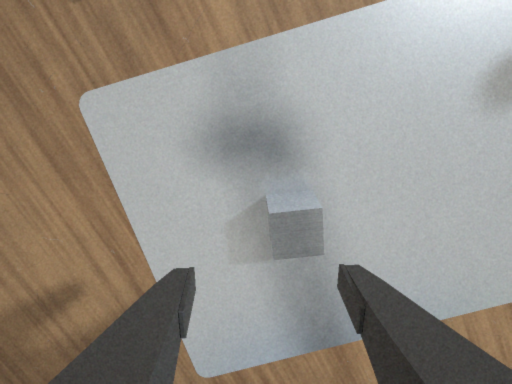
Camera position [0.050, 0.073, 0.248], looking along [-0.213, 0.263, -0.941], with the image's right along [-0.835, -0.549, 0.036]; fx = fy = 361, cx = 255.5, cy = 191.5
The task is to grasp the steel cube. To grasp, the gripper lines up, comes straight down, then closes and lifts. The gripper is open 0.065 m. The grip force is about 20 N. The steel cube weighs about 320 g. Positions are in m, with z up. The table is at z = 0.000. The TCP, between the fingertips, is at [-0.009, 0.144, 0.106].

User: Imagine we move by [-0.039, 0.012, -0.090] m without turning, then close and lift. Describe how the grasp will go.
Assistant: It's held firmly, and lifts cleanly.

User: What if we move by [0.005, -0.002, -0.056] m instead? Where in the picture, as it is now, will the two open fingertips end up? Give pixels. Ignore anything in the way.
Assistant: [200, 219] and [309, 217]

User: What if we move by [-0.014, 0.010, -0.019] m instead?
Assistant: [213, 284] and [338, 281]
